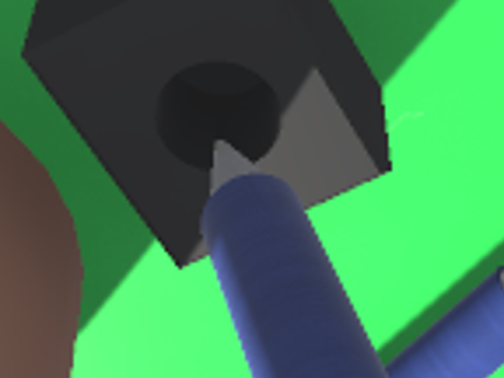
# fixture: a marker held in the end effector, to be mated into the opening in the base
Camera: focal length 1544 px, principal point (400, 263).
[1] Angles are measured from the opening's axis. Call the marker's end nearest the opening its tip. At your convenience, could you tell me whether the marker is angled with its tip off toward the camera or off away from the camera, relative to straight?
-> Away
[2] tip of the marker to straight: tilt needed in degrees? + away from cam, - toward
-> -9°
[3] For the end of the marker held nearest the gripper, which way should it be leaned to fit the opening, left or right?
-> left
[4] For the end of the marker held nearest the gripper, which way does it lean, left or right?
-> right
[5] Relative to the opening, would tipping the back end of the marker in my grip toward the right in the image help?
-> No
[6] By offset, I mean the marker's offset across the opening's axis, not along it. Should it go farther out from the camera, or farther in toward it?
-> Farther in toward the camera, 4.0 mm.
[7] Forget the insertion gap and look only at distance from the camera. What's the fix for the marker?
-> Move it toward the camera.
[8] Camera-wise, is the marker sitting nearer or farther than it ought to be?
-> farther
